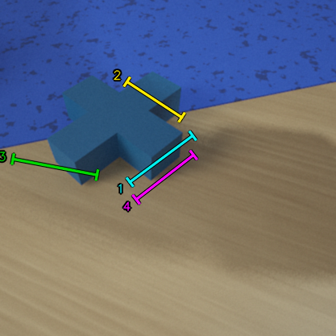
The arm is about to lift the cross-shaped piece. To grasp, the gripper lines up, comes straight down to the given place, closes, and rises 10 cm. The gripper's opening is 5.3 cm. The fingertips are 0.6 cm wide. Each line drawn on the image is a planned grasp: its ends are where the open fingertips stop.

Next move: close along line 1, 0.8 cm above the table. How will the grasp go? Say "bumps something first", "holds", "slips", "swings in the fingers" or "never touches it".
holds
